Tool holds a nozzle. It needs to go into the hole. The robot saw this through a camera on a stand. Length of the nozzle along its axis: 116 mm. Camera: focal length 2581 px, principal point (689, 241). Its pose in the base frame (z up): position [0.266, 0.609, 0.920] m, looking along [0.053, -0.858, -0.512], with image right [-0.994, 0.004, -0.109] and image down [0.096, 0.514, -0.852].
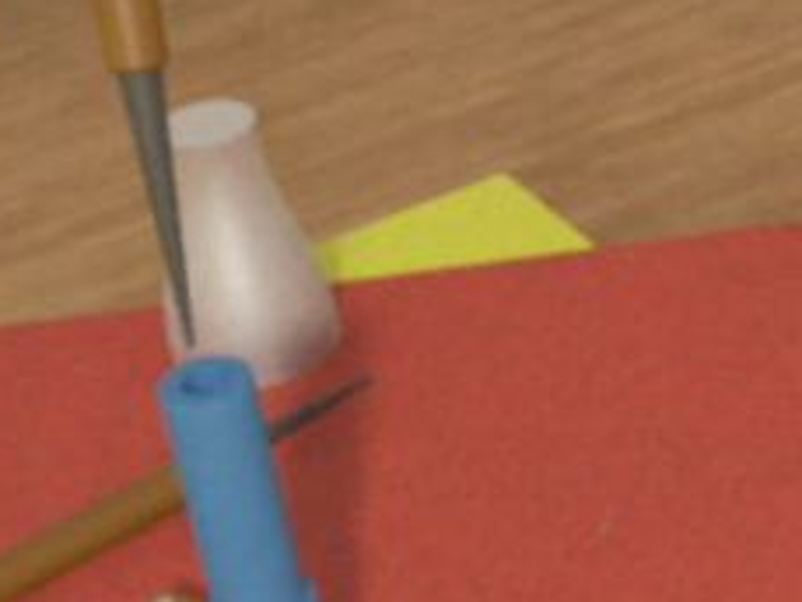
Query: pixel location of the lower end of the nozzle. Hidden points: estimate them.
(191, 346)
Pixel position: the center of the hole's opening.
(204, 380)
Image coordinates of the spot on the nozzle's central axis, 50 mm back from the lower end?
(143, 93)
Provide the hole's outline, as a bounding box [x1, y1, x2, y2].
[180, 366, 229, 394]
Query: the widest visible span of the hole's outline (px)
50 px
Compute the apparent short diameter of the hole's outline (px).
26 px
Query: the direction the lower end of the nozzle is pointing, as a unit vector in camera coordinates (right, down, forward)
[0.14, 0.97, 0.22]
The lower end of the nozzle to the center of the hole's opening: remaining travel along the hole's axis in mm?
7.6 mm
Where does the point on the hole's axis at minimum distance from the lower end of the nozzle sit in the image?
(196, 347)
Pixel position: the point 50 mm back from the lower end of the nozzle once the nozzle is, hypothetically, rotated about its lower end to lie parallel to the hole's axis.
(134, 119)
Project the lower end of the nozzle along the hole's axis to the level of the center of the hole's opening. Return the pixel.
(199, 379)
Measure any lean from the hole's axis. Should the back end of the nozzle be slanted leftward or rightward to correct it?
It should be slanted leftward.
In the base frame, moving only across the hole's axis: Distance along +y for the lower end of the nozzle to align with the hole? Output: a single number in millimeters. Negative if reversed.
0.6
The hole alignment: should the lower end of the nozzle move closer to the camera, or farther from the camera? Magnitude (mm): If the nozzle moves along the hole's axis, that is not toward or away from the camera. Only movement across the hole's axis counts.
closer, 0.9 mm
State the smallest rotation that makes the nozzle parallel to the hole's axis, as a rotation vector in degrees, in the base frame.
[-18, -2, 0]
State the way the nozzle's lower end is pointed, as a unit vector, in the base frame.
[-0.03, 0.31, -0.95]
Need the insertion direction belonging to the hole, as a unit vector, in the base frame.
[0.00, 0.00, -1.00]
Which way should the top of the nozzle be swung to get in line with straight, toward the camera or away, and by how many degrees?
Toward the camera, 18°
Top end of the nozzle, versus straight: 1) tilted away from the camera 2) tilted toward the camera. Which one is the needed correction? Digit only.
2
